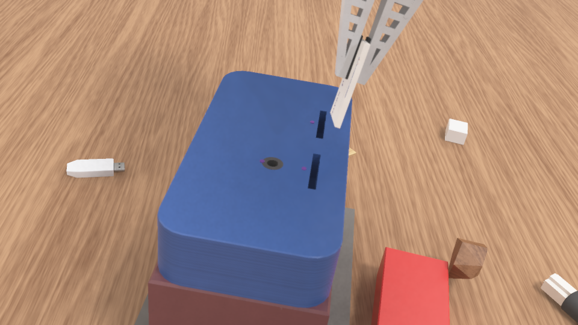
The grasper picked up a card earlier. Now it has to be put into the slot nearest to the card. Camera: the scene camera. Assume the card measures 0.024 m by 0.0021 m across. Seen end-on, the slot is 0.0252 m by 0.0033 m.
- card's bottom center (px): (334, 120)
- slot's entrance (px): (314, 170)
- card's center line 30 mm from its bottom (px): (361, 45)
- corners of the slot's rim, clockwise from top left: (313, 153), (320, 154), (315, 189), (307, 188)
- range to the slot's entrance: 23.8 cm
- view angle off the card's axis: 79 deg
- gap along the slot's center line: 26.0 mm
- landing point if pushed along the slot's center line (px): (323, 174)
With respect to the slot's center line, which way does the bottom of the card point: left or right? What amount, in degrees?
left, 8 deg
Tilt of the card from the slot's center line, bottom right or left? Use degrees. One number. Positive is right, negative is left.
-8
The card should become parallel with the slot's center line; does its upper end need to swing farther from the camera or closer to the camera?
closer
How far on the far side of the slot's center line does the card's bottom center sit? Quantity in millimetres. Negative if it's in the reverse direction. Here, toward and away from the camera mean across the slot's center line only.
-1.0
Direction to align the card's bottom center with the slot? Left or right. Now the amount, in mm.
left, 4.0 mm
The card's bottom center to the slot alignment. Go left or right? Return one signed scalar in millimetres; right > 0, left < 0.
-4.0
